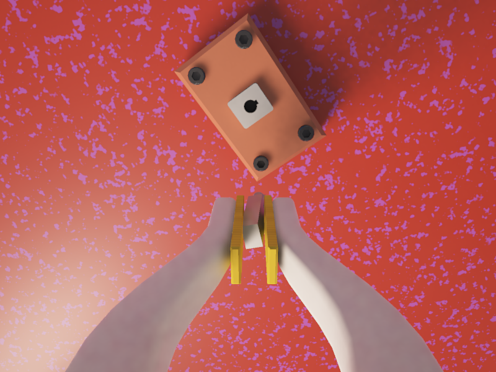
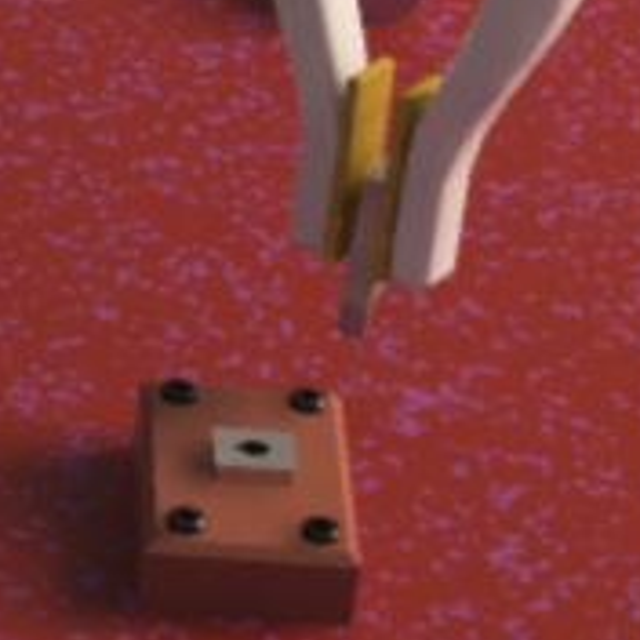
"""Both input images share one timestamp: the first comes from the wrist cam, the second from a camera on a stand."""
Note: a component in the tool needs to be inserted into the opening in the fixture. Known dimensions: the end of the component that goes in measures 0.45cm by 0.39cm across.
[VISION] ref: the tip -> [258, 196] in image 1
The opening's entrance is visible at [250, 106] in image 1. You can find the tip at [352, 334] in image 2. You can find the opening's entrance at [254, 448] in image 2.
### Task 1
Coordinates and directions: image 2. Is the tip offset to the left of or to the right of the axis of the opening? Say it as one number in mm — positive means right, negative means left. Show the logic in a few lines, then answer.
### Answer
Tip at [352, 334], opening at [254, 448]
Gap along the axis ≈ 5.6 mm
Pushed straight in, it lands at [347, 367]
Its miss has a component of 80.5 px right
Scale that way ≈ 6.92 px/mm
Offset = 80.5 / 6.92 = 11.6 mm
=> 11.6
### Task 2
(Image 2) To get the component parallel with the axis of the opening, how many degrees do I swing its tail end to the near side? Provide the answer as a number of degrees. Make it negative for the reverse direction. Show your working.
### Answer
Tip at [352, 334]
10 mm back along its center line: [365, 277]
If it were straight, that would be at [360, 275]
The difference has a component of 1.3 px to the near side
At about 3.2 px/mm, that's 1.3 / 3.2 = 0.4 mm
Its tail end leans asin(0.4 / 10) = 2° that way, so its tip points to the far side
=> -2
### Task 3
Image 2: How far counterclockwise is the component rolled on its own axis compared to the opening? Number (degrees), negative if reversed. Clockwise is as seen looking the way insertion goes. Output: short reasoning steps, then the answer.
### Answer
Across its tip, its midline runs from [340, 330] to [363, 338]
Matched to the opening, that would run from [339, 332] to [364, 336]
So it's rolled about 23° clockwise
=> -23
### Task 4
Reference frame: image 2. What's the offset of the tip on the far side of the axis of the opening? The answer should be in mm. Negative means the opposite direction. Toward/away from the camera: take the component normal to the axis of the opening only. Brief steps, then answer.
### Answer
Tip at [352, 334], opening at [254, 448]
Gap along the axis ≈ 5.6 mm
Pushed straight in, it lands at [347, 367]
Its miss has a component of 92.6 px to the far side
Scale that way ≈ 3.39 px/mm
Offset = 92.6 / 3.39 = 27.3 mm
=> 27.3
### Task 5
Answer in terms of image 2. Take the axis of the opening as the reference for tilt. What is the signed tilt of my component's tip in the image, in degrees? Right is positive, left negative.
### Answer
-4°
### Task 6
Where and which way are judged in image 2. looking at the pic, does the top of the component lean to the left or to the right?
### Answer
right
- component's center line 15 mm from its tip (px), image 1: [255, 215]
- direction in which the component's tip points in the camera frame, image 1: [0.08, -0.34, 0.94]
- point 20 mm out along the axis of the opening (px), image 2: [270, 327]
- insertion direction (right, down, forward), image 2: [-0.03, 0.84, 0.55]
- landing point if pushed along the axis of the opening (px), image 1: [258, 190]
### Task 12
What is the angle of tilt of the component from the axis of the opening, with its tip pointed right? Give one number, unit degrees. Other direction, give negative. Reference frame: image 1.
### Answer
5
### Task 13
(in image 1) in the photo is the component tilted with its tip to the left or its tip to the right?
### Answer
right
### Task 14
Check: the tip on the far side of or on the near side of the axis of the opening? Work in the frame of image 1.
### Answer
far side
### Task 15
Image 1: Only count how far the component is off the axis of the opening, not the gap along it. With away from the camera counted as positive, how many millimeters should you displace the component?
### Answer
-29.6 mm
